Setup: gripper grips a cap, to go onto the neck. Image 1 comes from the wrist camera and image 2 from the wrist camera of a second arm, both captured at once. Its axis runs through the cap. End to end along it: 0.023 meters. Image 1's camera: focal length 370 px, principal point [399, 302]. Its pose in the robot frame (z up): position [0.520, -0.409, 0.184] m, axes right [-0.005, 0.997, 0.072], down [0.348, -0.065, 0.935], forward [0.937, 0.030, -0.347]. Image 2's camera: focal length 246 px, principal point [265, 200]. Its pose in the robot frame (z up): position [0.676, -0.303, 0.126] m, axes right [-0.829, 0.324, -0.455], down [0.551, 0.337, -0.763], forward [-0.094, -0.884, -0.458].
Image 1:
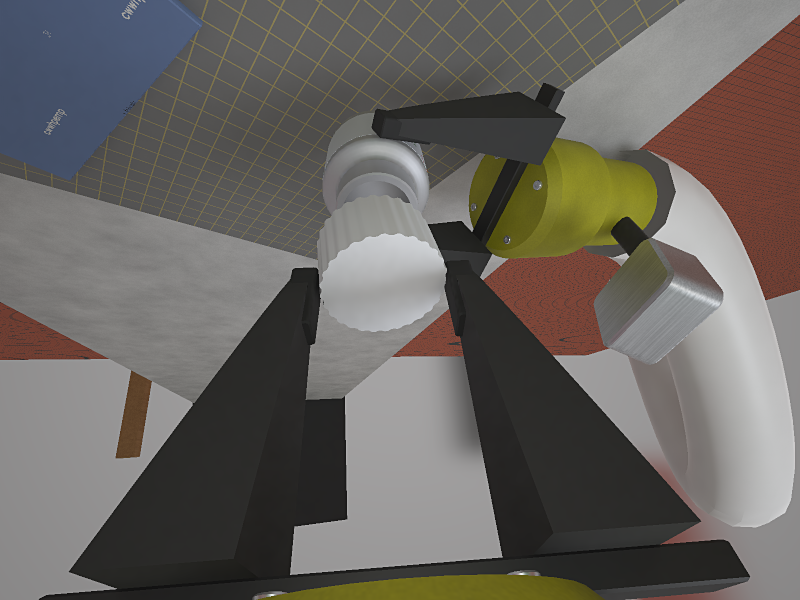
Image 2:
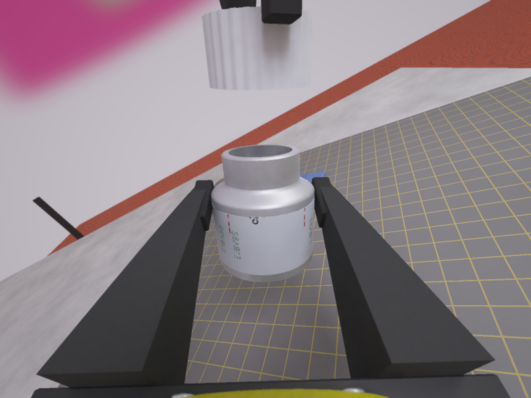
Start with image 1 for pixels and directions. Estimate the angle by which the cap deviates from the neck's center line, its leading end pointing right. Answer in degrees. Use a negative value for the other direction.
-7
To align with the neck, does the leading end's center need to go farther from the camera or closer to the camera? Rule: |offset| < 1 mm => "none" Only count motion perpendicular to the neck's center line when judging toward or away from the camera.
farther
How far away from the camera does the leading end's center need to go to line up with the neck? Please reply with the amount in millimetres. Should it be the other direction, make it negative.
1.8
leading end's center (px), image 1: [374, 247]
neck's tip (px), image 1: [377, 213]
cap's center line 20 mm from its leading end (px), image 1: [383, 281]
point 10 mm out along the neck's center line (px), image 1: [378, 226]
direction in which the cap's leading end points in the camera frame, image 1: [-0.19, -0.68, 0.71]
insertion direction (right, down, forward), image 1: [-0.07, -0.69, 0.72]
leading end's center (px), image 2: [259, 85]
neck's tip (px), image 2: [260, 150]
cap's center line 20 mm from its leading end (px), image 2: [258, 28]
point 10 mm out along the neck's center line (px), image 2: [259, 127]
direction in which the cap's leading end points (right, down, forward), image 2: [0.02, 0.88, 0.48]
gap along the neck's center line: 27.0 mm
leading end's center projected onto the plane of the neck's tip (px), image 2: [263, 149]
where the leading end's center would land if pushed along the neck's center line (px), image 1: [373, 209]
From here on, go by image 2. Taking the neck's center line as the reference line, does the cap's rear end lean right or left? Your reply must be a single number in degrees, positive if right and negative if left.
2
